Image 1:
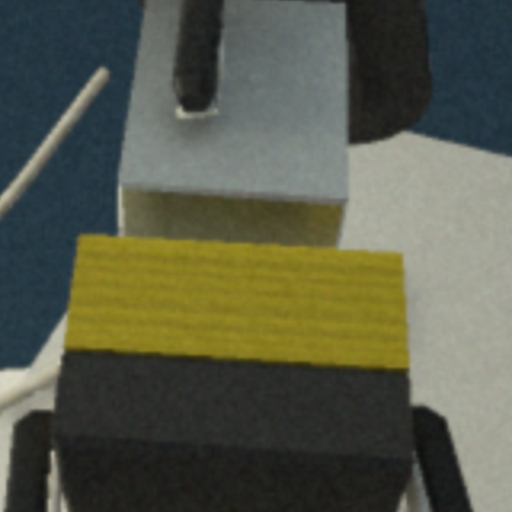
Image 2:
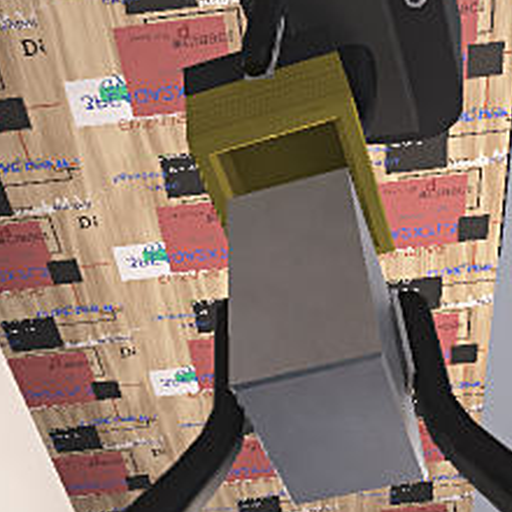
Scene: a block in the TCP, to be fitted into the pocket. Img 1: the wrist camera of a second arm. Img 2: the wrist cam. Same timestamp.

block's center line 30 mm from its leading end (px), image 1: (240,67)
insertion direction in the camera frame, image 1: [-0.10, 0.77, -0.63]
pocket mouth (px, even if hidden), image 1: (236,306)
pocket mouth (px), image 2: (297,202)

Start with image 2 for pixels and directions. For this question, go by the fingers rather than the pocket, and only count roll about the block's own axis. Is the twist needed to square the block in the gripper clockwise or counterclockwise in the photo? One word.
clockwise

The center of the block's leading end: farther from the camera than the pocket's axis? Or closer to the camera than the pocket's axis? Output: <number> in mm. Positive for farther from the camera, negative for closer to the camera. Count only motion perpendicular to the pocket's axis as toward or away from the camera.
+1.3

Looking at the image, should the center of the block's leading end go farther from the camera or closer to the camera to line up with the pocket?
closer
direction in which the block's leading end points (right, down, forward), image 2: [-0.01, -0.56, 0.83]
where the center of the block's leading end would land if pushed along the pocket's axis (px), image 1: (224,303)
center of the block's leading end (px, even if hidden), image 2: (310,242)

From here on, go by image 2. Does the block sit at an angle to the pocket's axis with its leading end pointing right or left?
right
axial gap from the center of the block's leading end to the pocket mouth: 8.2 mm
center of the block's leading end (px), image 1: (228,243)
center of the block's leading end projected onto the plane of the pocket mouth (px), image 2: (302,207)
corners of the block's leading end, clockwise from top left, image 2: (231,198), (344,168), (382,282), (280,307)
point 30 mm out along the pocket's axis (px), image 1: (245,107)

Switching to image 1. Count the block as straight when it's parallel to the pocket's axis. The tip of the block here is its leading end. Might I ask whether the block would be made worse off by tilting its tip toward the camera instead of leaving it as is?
Yes
